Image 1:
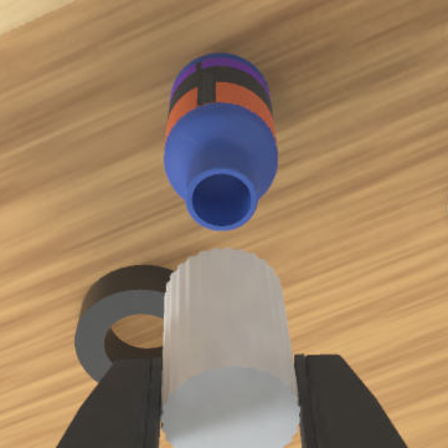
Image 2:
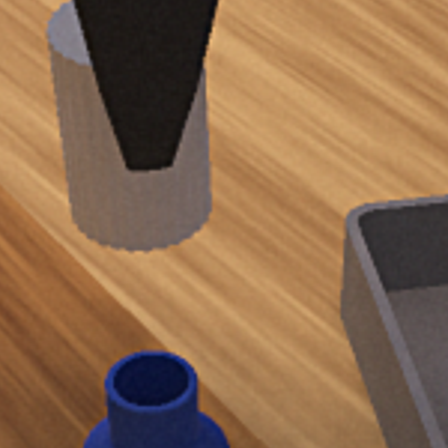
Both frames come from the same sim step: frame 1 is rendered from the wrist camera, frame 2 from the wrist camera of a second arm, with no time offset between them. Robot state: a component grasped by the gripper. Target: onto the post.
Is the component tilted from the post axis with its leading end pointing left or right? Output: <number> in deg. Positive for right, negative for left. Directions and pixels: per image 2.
1
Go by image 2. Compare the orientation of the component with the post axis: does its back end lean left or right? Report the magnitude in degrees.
1° left
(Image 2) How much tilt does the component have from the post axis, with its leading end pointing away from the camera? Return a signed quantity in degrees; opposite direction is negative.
2
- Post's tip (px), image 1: (221, 200)
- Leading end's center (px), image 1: (224, 297)
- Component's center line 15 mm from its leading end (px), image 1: (227, 355)
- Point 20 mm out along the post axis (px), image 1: (222, 253)
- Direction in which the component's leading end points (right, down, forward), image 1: [-0.09, -0.55, 0.83]
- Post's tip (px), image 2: (151, 380)
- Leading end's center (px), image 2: (141, 206)
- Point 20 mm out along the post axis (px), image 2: (145, 281)
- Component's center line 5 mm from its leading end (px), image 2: (139, 178)
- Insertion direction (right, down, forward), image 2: [-0.05, 0.71, 0.70]
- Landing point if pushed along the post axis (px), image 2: (152, 381)
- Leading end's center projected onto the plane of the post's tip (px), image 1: (222, 199)
